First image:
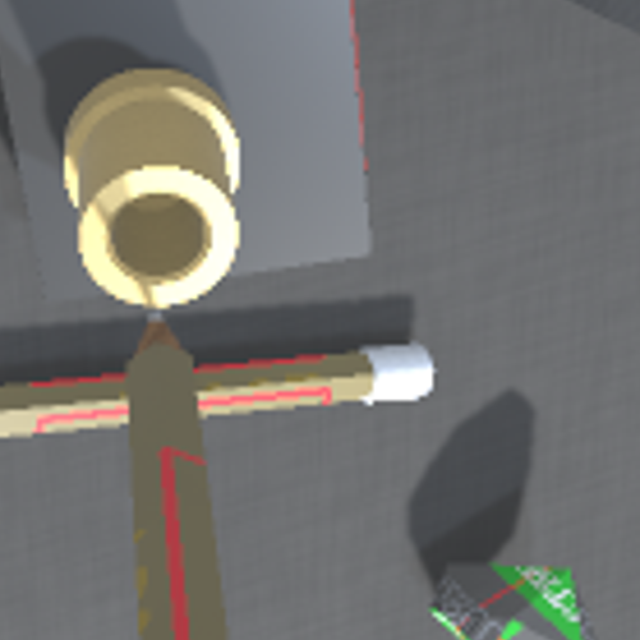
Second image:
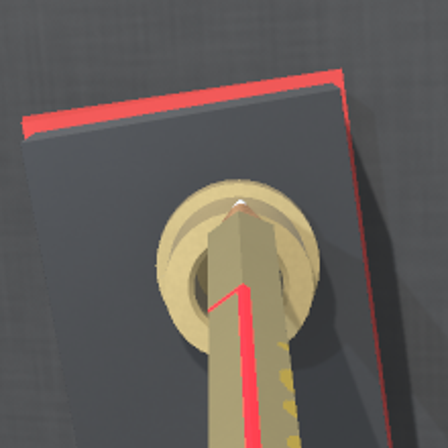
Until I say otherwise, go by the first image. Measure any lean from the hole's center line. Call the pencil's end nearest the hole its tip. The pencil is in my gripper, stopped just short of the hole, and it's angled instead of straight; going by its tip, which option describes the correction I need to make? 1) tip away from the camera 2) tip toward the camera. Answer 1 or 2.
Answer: 2
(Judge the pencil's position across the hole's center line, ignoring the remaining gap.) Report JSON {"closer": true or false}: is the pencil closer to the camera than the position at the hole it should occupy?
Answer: {"closer": false}
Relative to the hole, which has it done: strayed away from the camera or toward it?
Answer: away
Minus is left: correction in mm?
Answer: 1 mm
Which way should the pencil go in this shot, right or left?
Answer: It should go right.
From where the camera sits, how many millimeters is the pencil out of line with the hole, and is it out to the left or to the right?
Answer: 1 mm, to the left
